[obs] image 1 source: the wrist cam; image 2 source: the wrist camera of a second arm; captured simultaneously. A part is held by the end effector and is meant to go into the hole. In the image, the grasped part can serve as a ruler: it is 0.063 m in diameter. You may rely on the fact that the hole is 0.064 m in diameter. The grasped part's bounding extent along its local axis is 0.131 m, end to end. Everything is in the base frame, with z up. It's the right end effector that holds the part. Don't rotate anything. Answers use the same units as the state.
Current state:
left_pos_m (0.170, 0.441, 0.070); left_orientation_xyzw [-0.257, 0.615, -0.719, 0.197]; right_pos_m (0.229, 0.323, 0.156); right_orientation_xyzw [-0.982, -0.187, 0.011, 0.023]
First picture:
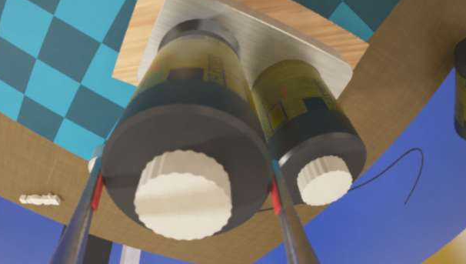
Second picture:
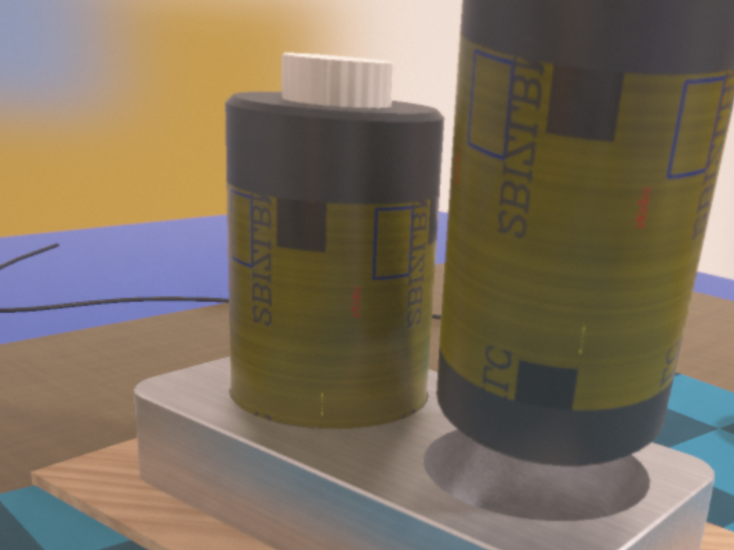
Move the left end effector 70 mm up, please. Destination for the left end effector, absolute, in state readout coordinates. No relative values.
(0.170, 0.441, 0.140)
